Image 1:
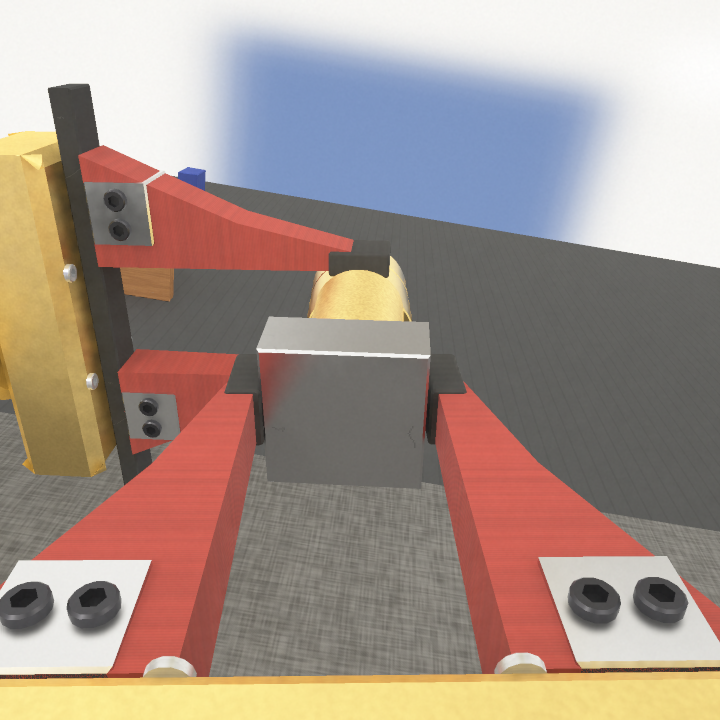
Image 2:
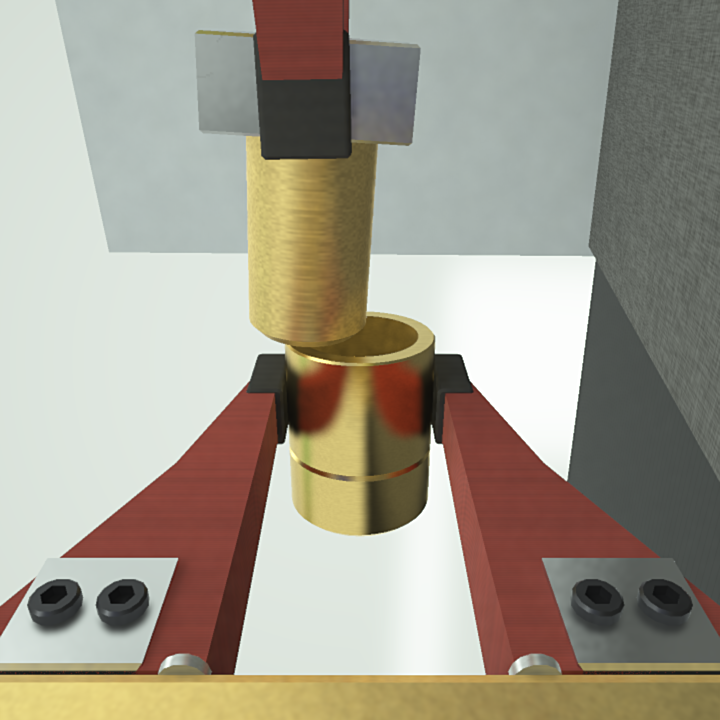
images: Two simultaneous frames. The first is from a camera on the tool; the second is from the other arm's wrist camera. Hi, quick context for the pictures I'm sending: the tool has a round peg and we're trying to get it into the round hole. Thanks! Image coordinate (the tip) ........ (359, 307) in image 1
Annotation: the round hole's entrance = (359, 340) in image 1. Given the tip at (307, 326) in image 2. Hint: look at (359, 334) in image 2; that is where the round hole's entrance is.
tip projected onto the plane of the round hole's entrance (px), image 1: (359, 304)
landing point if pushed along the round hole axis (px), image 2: (308, 334)

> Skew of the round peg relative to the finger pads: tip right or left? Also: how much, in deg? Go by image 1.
4.6 degrees right

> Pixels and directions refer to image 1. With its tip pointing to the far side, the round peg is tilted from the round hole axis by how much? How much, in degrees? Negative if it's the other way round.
-3.3

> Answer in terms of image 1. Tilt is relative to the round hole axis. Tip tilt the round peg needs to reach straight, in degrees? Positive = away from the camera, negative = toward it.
+3.3°

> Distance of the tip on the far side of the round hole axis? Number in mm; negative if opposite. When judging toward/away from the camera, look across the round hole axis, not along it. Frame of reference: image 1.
-11

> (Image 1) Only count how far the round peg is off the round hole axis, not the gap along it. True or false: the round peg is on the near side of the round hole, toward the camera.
True

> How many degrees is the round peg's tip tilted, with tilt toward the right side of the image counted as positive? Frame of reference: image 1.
3.6°
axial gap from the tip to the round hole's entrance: 2 mm
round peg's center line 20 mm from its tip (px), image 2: (310, 230)

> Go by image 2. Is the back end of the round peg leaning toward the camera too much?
Yes

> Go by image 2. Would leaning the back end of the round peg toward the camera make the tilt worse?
Yes
